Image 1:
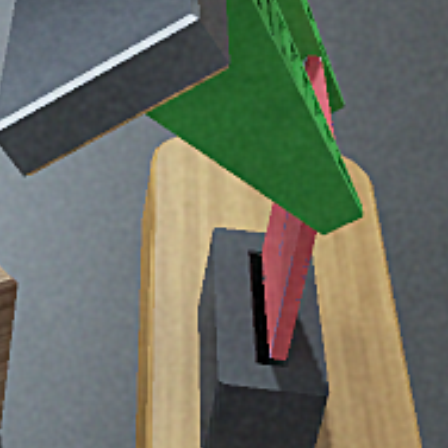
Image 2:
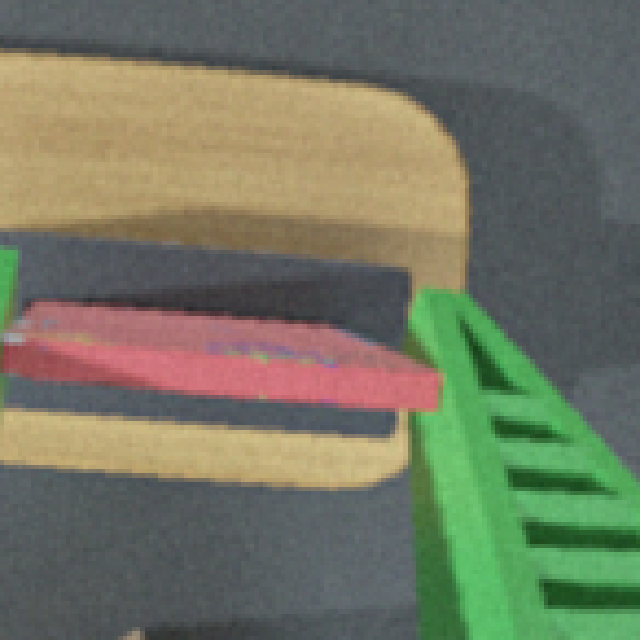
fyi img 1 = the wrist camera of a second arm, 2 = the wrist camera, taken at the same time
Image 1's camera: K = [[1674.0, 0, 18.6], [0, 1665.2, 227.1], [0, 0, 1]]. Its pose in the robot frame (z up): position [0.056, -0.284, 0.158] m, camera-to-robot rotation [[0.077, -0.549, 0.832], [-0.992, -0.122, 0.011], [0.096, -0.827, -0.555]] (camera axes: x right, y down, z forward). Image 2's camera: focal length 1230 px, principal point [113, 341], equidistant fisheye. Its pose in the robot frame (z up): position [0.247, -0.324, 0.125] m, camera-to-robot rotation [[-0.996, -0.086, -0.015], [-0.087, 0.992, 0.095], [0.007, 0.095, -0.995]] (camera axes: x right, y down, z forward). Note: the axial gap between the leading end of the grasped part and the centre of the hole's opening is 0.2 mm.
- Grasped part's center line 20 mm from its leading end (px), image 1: [301, 180]
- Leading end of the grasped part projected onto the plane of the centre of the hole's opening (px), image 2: [187, 327]
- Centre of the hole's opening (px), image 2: [184, 336]
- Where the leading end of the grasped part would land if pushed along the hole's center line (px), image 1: [272, 307]
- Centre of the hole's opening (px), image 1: [267, 305]
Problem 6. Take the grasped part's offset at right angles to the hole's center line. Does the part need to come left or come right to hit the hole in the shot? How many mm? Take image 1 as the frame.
Left, 0.7 mm
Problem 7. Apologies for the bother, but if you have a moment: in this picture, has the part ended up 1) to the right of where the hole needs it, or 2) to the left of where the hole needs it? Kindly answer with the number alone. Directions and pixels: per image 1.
1
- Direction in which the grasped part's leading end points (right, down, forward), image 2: [0.00, -0.09, 1.00]
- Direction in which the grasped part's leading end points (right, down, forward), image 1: [-0.10, 0.83, 0.55]
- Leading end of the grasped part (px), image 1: [272, 305]
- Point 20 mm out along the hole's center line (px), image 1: [295, 181]
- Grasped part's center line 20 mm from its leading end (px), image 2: [207, 353]
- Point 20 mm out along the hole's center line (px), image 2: [205, 365]
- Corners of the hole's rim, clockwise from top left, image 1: [250, 251], [275, 254], [286, 365], [258, 362]
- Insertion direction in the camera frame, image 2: [-0.01, -0.10, 1.00]
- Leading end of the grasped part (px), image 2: [187, 327]
